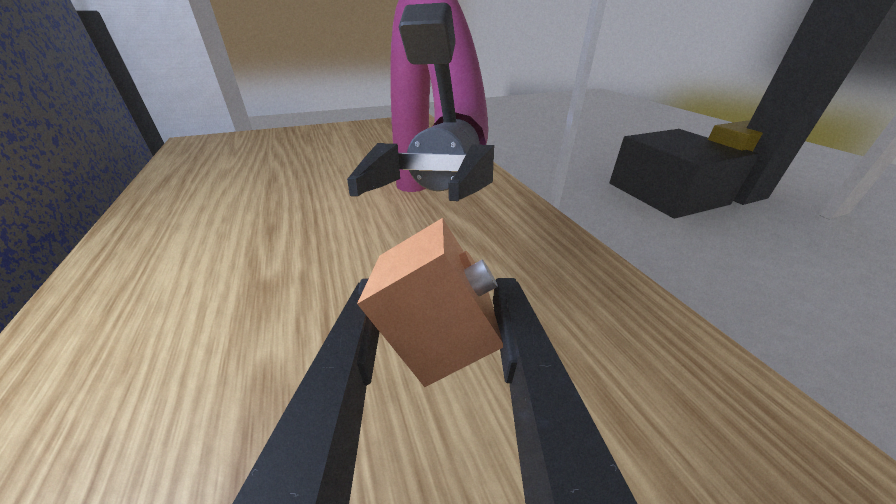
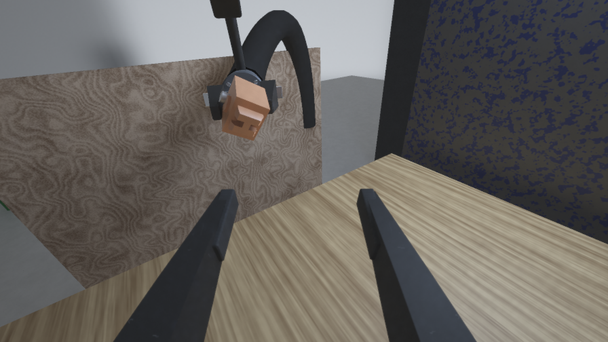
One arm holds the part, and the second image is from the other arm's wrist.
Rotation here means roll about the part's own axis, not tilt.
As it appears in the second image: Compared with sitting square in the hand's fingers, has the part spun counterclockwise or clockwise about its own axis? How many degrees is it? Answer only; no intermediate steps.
clockwise, 31°
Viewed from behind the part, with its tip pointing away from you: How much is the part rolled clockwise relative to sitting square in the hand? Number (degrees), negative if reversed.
-31
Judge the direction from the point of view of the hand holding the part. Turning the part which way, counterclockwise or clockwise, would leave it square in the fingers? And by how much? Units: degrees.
clockwise, 31°
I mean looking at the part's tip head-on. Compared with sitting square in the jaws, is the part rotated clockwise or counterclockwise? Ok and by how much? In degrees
clockwise, 31°
